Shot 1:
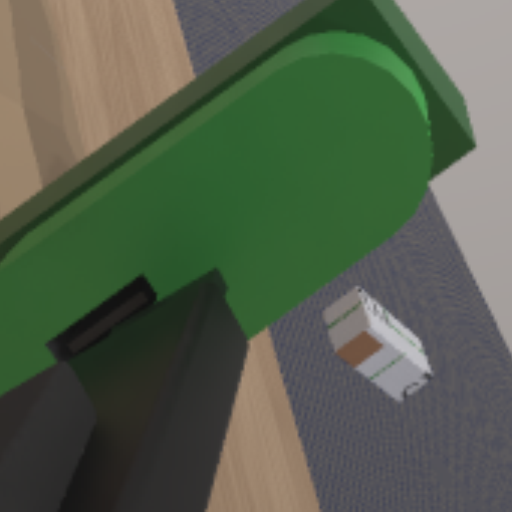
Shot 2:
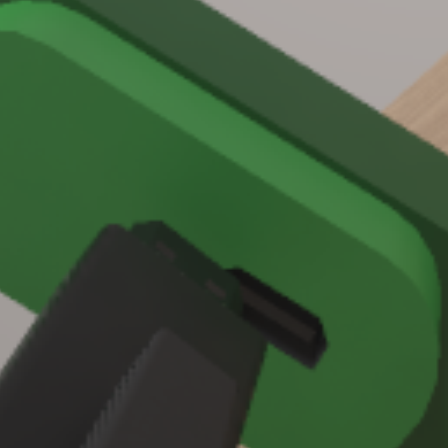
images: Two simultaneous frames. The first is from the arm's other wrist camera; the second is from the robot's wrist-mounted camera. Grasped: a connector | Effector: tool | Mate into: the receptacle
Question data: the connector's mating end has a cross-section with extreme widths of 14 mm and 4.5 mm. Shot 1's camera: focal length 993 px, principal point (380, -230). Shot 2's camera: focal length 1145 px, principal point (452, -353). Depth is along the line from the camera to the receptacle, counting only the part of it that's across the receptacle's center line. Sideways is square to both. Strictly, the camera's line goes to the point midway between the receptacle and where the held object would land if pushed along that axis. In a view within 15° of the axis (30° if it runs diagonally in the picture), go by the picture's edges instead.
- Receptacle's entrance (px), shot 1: (105, 325)
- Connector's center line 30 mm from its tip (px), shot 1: (100, 490)
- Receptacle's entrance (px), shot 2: (266, 313)

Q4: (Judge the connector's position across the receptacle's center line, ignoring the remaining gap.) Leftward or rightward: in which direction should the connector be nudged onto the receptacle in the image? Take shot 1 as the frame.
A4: Leftward

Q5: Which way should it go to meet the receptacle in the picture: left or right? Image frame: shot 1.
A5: Left
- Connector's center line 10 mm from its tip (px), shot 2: (161, 321)
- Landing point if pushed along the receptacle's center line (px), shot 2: (197, 244)
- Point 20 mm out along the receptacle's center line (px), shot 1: (50, 430)
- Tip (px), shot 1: (175, 313)

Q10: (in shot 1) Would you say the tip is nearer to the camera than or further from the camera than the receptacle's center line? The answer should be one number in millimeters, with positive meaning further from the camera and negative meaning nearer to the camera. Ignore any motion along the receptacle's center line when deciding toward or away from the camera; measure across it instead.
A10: -7.7
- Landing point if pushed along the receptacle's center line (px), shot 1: (183, 292)
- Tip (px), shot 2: (187, 266)
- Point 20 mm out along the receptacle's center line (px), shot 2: (229, 436)
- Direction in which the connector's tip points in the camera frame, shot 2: [0.01, 0.03, 1.00]

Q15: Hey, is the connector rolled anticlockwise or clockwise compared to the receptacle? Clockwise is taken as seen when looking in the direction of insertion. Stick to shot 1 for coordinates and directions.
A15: Clockwise

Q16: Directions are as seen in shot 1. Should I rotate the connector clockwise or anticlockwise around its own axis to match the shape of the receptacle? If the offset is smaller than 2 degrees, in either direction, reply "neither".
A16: Anticlockwise
